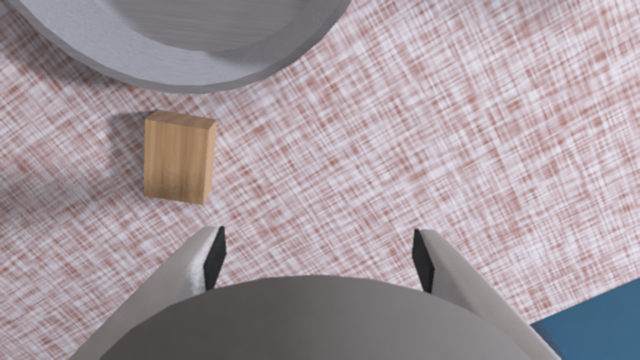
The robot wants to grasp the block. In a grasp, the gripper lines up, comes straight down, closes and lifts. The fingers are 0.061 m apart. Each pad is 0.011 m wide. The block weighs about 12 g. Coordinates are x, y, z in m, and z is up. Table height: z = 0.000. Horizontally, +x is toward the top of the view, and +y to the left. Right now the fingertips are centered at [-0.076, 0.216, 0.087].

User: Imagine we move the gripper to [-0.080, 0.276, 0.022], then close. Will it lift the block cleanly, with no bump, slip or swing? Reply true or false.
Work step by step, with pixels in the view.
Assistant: Open fingertips: [127, 173] and [257, 175]
Their height above the table: 0.022 m
Way in: clear.
Between the pads: nothing. They close 0.003 m short of it.
Answer: false

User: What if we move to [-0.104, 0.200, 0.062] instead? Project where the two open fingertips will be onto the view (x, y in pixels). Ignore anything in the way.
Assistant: [283, 267] and [434, 269]

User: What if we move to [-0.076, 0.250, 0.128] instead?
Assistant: [50, 327] and [303, 330]

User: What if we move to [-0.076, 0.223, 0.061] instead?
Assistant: [222, 204] and [382, 206]

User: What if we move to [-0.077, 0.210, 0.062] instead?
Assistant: [255, 206] and [415, 208]

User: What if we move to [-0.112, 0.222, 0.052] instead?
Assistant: [234, 269] and [375, 271]

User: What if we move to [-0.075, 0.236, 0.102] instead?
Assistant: [146, 261] and [354, 264]

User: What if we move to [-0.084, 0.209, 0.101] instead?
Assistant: [242, 285] and [443, 288]

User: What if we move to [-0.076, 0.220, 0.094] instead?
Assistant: [207, 250] and [402, 252]
